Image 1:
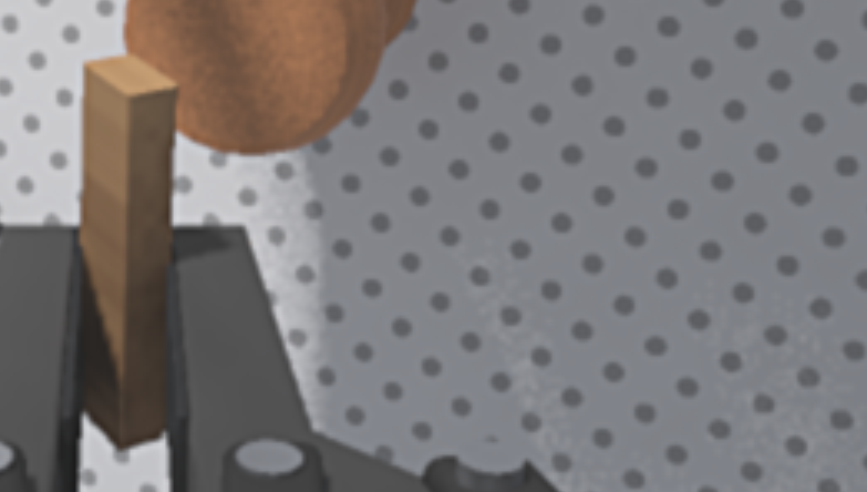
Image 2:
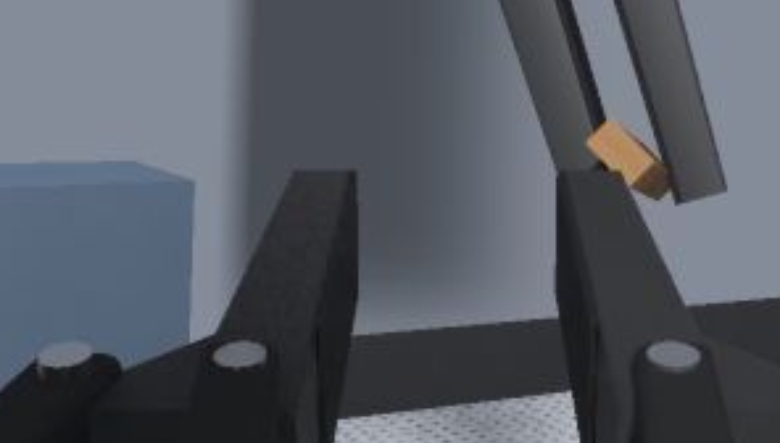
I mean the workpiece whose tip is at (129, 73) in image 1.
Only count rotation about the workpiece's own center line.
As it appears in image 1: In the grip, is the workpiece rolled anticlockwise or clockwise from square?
anticlockwise
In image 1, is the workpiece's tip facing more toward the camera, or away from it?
toward
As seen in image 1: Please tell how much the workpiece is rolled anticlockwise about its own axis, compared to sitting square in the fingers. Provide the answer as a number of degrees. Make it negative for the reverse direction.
+29
